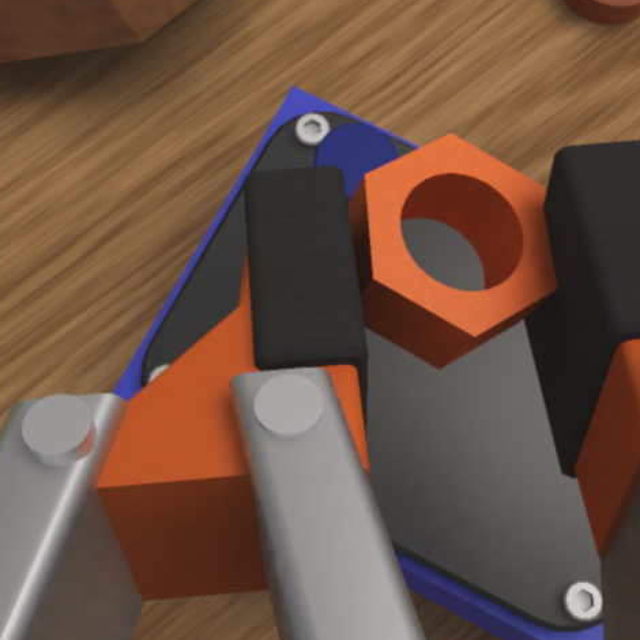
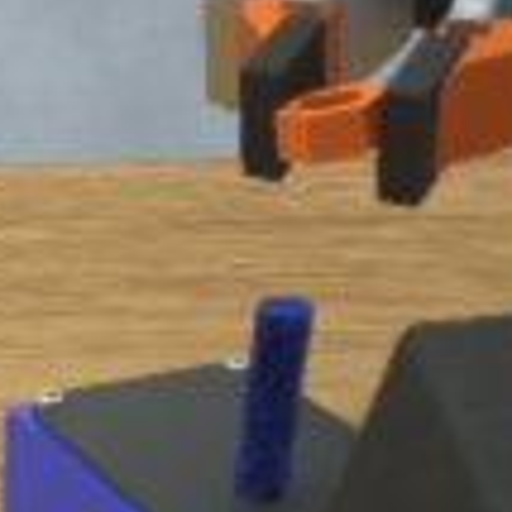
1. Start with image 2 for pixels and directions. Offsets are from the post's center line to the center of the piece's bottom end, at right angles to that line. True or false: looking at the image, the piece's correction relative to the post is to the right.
False

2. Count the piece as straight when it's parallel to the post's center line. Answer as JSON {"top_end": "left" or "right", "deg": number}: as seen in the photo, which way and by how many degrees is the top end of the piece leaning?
{"top_end": "left", "deg": 13}

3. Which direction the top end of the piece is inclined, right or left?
It is inclined to the left.

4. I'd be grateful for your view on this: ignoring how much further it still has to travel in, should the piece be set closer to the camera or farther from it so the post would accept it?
closer

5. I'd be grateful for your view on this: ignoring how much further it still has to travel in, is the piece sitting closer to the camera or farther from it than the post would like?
farther
